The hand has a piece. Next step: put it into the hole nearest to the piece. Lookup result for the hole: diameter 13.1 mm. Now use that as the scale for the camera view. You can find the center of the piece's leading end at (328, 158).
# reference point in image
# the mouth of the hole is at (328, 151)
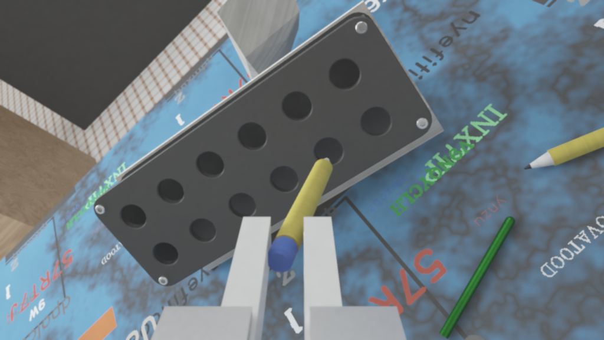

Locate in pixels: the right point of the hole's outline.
(342, 153)
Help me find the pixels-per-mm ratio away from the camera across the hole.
2.1
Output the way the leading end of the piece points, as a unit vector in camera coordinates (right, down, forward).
[0.21, -0.35, 0.91]
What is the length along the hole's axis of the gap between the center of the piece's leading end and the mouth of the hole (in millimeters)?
11 mm
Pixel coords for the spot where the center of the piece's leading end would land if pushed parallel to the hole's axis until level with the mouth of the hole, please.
(328, 150)
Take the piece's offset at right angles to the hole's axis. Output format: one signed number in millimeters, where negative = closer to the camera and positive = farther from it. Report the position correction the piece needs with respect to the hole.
1
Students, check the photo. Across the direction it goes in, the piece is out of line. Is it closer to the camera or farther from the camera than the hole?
Closer
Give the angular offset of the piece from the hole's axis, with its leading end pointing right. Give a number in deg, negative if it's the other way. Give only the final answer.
7
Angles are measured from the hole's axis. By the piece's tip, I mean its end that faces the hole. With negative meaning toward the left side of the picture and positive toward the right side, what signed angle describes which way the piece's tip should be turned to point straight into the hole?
-7°
